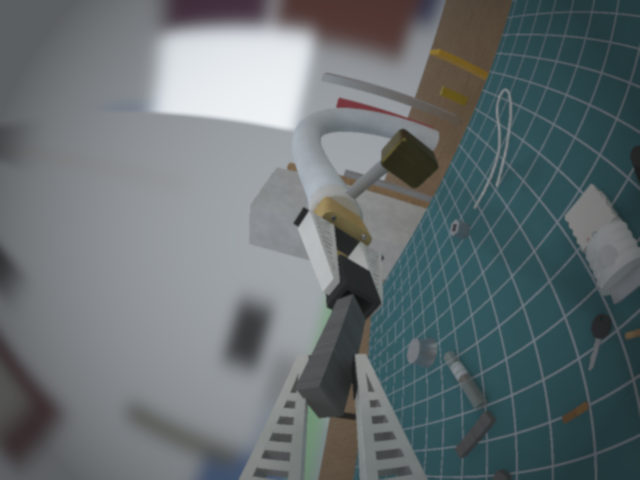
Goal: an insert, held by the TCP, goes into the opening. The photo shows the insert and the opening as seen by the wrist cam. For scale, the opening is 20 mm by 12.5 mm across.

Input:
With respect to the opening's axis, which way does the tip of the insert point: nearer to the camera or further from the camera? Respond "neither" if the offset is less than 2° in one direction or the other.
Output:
further
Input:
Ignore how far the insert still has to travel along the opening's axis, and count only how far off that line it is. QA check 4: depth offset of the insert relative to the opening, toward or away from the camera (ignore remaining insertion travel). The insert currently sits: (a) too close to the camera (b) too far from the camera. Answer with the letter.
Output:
a
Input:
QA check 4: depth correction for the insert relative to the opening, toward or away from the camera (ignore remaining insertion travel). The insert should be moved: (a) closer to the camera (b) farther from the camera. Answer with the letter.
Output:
b
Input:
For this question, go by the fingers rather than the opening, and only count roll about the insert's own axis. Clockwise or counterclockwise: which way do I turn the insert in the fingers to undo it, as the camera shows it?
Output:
clockwise
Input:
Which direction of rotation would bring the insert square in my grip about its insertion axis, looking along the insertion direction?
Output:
Clockwise
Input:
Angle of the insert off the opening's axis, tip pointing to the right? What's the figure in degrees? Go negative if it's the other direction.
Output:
14
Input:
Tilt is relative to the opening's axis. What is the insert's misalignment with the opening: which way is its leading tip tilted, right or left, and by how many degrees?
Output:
Right, 14 degrees
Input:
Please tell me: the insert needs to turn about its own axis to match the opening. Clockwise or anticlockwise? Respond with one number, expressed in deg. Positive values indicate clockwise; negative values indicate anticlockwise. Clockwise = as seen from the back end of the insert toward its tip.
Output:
-28
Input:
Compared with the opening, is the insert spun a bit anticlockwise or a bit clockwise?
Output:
clockwise
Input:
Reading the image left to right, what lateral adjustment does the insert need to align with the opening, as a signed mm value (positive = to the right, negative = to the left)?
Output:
+2.0 mm
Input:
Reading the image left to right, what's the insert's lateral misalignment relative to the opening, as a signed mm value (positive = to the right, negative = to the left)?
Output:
-2.0 mm
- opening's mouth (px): (354, 305)
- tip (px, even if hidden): (351, 309)
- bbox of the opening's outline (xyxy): [334, 290, 373, 318]
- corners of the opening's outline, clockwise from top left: (347, 290), (373, 304), (361, 318), (334, 305)
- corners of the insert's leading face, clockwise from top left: (338, 299), (352, 294), (364, 318), (350, 322)
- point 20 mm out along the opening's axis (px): (359, 328)
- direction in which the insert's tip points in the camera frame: [0.26, -0.23, 0.94]
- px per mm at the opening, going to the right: 1.7
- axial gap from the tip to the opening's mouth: 5.3 mm
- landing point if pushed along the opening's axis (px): (350, 303)
